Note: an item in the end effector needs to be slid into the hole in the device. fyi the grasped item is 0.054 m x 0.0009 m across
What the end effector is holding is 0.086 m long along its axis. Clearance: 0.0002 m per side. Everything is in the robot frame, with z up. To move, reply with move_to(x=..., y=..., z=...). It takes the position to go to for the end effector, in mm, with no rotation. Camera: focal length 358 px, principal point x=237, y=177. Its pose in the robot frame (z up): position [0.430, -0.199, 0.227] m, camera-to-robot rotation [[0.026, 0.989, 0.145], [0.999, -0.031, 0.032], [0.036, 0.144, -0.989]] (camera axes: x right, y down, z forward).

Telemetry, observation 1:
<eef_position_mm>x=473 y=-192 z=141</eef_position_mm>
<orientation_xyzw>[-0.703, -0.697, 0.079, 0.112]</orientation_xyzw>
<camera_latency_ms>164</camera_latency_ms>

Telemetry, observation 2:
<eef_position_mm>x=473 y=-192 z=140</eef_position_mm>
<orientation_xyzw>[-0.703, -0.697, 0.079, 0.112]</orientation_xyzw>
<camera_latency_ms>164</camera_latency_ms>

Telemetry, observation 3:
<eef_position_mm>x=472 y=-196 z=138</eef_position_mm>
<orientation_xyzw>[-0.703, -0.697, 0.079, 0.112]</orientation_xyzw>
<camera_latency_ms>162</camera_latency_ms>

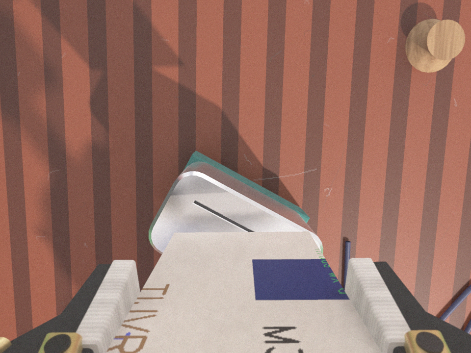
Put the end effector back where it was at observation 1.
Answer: move_to(x=473, y=-192, z=141)
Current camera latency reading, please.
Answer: 162 ms
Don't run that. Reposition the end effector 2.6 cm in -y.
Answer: move_to(x=472, y=-222, z=138)
